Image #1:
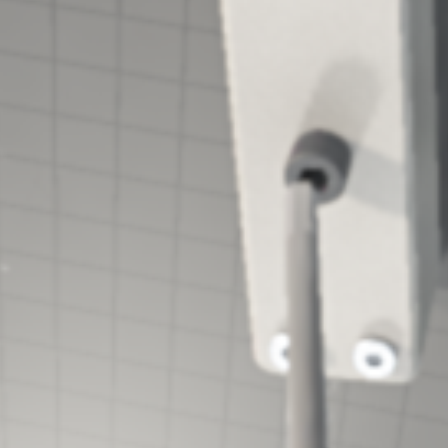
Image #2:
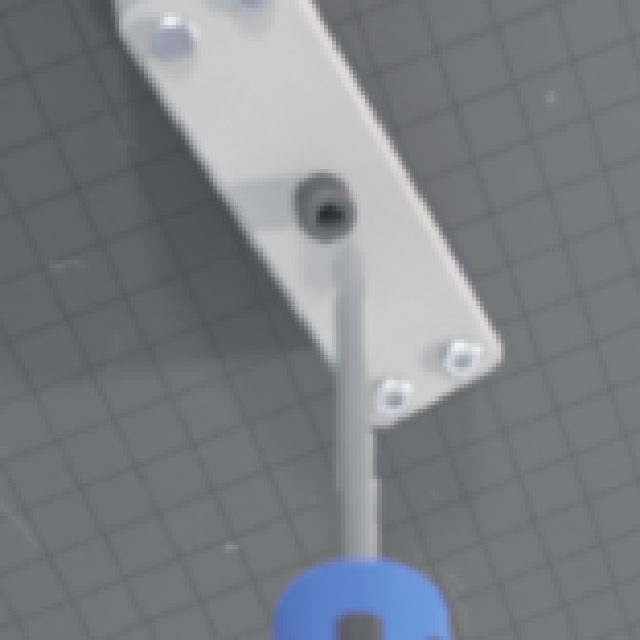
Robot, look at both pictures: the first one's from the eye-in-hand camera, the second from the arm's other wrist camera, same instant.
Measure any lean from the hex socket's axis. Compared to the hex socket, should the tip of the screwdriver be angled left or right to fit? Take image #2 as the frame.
Left.
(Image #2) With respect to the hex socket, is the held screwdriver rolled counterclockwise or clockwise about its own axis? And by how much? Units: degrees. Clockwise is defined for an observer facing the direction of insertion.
Unclear from this view: somewhere between 13 degrees clockwise and 16 degrees counterclockwise. A closer look or another angle would help.
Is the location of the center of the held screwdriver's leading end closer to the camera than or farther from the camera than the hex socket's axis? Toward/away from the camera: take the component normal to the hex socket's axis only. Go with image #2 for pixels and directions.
Farther
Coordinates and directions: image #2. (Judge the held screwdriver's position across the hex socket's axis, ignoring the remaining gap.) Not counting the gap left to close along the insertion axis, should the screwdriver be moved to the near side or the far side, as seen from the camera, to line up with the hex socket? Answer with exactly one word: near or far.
near
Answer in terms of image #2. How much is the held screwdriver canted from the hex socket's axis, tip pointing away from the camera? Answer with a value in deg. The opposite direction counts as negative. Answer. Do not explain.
-1
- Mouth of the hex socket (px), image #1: (313, 180)
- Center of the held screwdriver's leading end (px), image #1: (301, 194)
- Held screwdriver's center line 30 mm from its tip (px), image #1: (305, 359)
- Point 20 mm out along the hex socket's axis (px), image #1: (280, 280)
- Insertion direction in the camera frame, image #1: [0.19, -0.50, 0.84]
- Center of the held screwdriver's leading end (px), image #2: (348, 255)
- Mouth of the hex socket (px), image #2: (329, 217)
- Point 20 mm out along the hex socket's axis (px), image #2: (361, 295)
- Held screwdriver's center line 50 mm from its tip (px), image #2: (357, 541)
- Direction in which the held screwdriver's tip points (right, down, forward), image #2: [-0.01, -0.50, 0.86]
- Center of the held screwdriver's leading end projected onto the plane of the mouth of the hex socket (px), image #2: (338, 231)
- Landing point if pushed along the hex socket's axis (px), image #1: (311, 163)
